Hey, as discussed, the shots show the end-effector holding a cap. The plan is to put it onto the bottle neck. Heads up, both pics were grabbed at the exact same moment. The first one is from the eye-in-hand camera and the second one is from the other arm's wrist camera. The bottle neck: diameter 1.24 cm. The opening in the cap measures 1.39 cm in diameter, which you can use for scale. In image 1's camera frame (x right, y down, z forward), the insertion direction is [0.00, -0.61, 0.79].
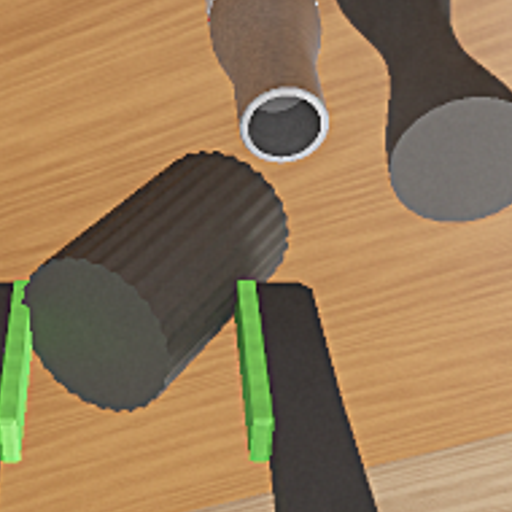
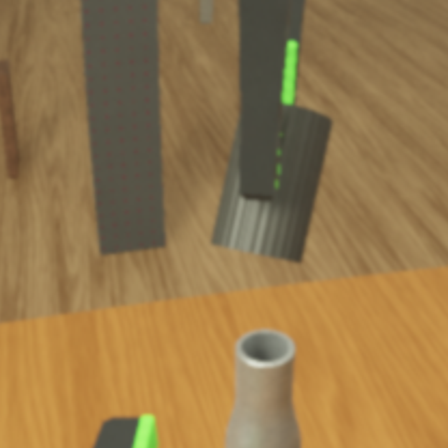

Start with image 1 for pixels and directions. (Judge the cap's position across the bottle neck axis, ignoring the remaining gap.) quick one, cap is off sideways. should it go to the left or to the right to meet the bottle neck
to the right

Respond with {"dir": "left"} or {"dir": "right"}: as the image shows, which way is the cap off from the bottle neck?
{"dir": "left"}

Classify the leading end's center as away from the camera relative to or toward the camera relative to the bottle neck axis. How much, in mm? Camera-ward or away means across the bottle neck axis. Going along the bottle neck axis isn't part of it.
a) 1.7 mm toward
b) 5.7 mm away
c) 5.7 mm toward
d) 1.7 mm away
d

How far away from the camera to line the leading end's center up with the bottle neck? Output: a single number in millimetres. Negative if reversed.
-1.7

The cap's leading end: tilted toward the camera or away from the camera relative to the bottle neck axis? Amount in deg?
15 deg away

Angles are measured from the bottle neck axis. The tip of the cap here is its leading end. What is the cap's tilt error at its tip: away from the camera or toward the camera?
The tip is off by 15° away from the camera.

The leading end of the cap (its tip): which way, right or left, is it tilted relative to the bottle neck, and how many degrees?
Right, 29°
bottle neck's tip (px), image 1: (284, 126)
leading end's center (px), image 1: (220, 219)
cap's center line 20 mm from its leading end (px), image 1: (141, 292)
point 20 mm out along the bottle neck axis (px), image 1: (301, 215)
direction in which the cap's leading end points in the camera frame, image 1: [0.52, -0.42, 0.75]
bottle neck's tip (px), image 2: (265, 346)
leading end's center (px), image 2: (255, 253)
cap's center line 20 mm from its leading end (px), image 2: (276, 159)
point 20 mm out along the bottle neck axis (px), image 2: (267, 263)
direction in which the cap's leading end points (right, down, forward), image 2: [-0.22, 0.97, 0.13]
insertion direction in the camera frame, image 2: [-0.05, 0.78, 0.63]
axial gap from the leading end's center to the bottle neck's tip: 16.3 mm
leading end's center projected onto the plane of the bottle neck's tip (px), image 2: (254, 318)
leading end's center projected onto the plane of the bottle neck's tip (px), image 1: (213, 148)
